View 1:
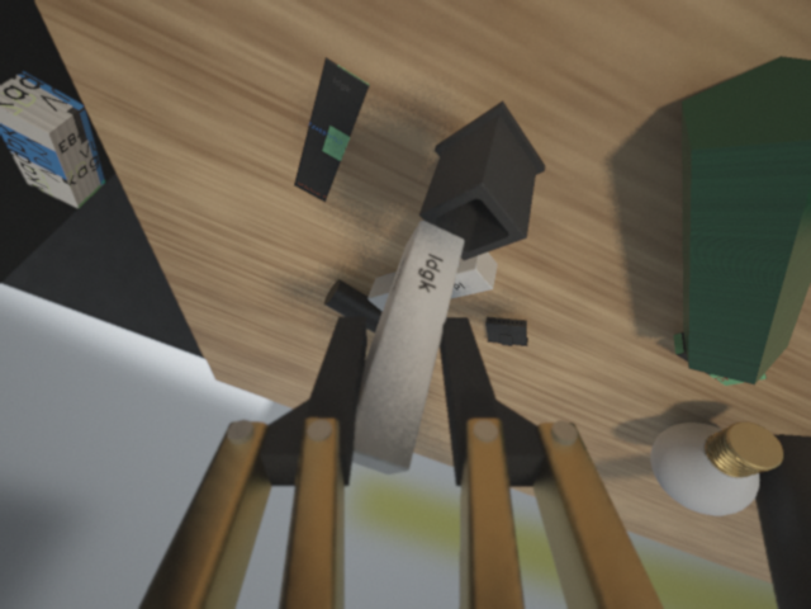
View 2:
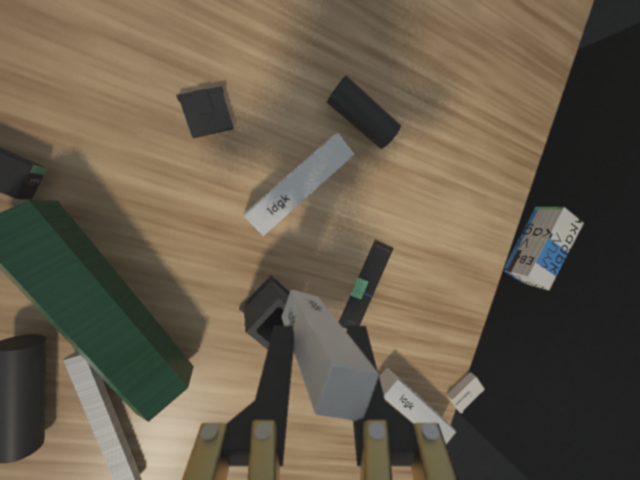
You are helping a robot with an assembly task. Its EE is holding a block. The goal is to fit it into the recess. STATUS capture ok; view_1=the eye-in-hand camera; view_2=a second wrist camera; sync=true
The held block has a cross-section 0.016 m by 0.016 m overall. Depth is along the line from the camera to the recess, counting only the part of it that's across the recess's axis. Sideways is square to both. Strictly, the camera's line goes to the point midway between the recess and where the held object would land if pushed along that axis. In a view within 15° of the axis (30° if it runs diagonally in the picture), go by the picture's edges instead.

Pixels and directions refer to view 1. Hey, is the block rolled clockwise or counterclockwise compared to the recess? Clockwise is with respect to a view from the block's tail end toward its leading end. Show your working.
Across its leading end, its midline runs from (414, 234) to (453, 252)
Matched to the recess, that would run from (419, 229) to (447, 256)
So it's rolled about 26° counterclockwise
So: Counterclockwise
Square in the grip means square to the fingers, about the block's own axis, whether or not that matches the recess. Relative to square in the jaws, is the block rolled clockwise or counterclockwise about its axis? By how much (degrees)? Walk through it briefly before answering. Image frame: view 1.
Across its leading end, its midline runs from (414, 234) to (453, 252)
Square in the fingers, that would run from (412, 238) to (455, 247)
So it's rolled about 20° clockwise
So: 20° clockwise
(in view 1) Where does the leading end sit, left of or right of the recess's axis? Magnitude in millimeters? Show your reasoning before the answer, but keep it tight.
Leading end at (434, 243), recess at (471, 227)
Gap along the axis ≈ 0.3 mm
Pushed straight in, it lands at (434, 242)
Its miss has a component of 31.8 px left
Scale that way ≈ 3.08 px/mm
Offset = 31.8 / 3.08 = 10.3 mm
So: 10.3 mm left
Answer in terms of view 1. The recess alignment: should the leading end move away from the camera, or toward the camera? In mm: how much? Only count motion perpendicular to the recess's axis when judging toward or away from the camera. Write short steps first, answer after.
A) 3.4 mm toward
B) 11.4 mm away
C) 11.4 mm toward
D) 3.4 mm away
View 1: leading end at (434, 243), recess at (471, 227)
View 2: leading end at (300, 307), recess at (279, 328)
Let g be the gap along the axis, d the offset away from view 1's camera, and s the offset to the right in view 1
s ≈ -10.3 mm
In view 1 it looks 7.8 mm out along the axis: 0.71 g + 0.7 d + 0.04 s = 7.8
In view 2 it looks -6.2 mm out along the axis: 0.42 g - 0.85 d - 0.32 s = -6.2
Solving: g = 0.4 mm, d = 11.4 mm
So: C
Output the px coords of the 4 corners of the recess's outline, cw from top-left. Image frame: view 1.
(432, 219), (478, 196), (511, 235), (465, 253)
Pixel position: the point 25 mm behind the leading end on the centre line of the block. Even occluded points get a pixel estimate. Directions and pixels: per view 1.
(416, 303)
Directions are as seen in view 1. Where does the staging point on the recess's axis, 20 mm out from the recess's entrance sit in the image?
(459, 277)
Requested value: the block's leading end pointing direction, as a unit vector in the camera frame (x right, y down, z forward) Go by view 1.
[0.26, -0.81, 0.52]
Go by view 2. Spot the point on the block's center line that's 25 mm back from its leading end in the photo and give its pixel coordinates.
(311, 327)
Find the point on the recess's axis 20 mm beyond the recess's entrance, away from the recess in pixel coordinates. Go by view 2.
(285, 346)
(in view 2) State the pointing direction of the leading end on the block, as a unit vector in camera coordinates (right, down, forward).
[-0.25, -0.13, 0.96]
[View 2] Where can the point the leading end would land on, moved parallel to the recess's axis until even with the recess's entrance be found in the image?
(300, 307)
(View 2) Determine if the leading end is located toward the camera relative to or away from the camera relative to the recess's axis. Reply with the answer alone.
Toward
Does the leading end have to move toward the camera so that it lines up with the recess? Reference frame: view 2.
No
